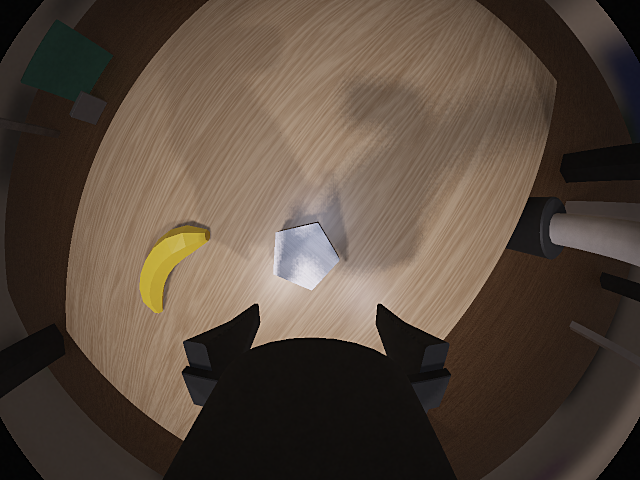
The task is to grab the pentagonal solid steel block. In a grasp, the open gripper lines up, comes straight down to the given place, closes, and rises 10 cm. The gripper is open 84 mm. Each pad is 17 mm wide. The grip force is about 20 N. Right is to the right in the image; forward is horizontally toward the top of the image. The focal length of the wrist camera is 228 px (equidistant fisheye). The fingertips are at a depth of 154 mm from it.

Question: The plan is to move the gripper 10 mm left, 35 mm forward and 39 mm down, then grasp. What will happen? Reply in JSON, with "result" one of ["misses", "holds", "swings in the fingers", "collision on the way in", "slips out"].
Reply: {"result": "misses"}

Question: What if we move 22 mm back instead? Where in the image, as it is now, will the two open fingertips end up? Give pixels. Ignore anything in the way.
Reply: (262, 338) and (373, 339)

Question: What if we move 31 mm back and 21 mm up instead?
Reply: (256, 364) and (378, 365)

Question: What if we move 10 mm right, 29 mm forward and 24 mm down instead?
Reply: (277, 267) and (384, 266)

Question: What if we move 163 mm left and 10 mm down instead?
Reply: (119, 290) and (178, 300)

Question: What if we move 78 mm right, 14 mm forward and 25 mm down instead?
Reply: (362, 285) and (452, 280)

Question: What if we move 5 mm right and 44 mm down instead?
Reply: (277, 293) and (370, 293)

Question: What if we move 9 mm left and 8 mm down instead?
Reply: (250, 308) and (362, 309)

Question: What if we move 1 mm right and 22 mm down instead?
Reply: (267, 302) and (371, 302)
